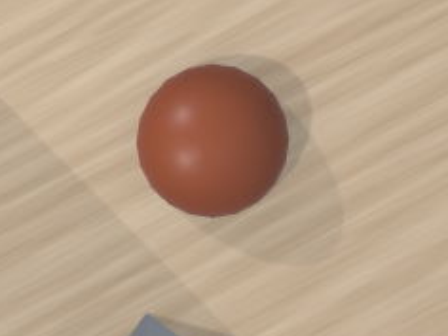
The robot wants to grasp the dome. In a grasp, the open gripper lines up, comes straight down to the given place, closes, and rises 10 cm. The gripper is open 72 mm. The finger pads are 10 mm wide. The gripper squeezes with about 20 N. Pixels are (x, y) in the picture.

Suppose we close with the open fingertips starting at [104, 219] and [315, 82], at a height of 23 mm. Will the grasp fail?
Yes.
